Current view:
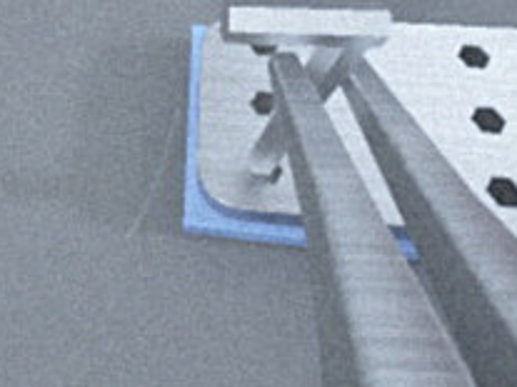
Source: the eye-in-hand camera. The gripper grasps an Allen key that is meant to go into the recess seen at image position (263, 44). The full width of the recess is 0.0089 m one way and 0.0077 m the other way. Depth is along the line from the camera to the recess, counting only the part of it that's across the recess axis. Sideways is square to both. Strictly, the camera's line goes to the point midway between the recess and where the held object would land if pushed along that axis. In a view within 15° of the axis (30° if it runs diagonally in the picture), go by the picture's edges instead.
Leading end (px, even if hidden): (258, 161)
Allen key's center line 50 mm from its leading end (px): (321, 73)
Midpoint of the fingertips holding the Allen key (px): (313, 59)
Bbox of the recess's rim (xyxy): [249, 33, 277, 55]
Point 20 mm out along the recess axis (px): (270, 12)
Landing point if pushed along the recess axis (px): (256, 171)
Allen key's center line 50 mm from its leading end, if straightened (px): (281, 82)

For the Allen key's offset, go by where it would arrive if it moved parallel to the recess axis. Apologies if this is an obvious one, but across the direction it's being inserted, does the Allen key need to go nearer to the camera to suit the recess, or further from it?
further

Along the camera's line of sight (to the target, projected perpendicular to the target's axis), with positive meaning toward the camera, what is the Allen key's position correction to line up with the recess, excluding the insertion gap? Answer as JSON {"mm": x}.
{"mm": -40.4}

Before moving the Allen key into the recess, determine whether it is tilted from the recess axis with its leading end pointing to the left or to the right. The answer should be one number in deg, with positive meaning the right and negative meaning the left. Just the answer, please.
-8

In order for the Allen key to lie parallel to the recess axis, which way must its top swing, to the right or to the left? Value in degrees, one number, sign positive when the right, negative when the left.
-8

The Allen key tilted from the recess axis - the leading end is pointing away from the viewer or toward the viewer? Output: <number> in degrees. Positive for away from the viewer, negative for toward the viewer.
-6

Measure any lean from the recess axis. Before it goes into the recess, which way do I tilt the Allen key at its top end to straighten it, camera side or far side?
Camera side
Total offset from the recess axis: 40.9 mm
